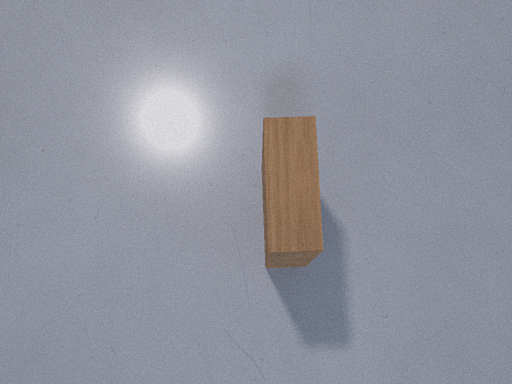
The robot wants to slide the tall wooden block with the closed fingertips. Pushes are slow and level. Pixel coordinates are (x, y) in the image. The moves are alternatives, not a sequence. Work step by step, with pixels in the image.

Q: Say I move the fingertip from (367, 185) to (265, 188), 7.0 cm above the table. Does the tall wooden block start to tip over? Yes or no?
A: Center of mass: (287, 202)
The push is 7.0 cm up, and the edge of the base is 1.0 cm past the center of mass.
Tipping takes table friction over about 0.1, and most tables have more.
Answer: Yes

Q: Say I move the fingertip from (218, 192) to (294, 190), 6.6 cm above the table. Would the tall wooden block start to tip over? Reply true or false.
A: Center of mass: (287, 202)
The push is 6.6 cm up, and the edge of the base is 1.0 cm past the center of mass.
Tipping takes table friction over about 0.2, and most tables have more.
Answer: true
